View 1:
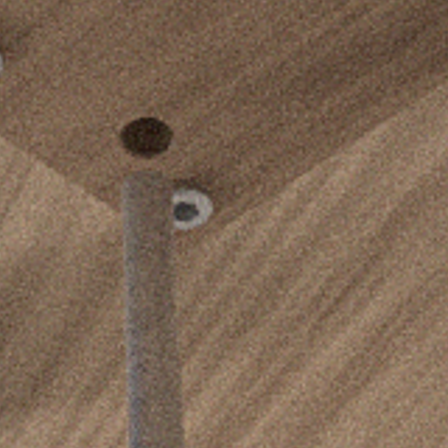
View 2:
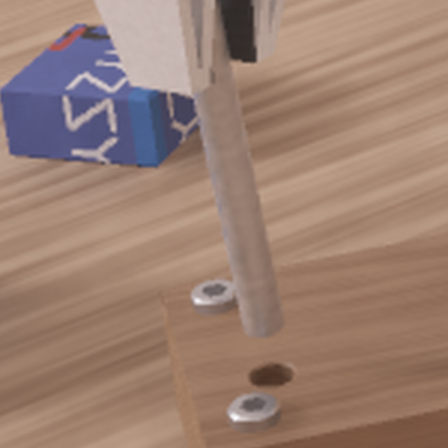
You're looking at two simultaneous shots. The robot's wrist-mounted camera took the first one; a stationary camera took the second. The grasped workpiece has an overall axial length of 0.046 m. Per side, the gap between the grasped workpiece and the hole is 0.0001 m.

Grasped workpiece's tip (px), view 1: [147, 183]
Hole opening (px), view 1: [147, 138]
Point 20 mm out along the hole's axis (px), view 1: [150, 312]
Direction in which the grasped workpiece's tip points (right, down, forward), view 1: [-0.04, -0.87, 0.49]
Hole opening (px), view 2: [272, 374]
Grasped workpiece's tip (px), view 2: [264, 327]
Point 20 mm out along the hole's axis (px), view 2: [249, 202]
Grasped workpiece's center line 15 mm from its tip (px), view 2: [239, 205]
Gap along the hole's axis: 6 mm
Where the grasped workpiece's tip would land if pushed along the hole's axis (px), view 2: [271, 374]
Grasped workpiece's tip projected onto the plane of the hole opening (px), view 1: [146, 139]

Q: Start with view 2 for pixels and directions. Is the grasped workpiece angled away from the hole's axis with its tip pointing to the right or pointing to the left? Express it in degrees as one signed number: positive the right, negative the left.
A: 4

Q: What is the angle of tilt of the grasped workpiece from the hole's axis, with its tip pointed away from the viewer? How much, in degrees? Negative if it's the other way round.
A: 6

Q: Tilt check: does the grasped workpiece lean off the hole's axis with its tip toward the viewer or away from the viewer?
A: Away
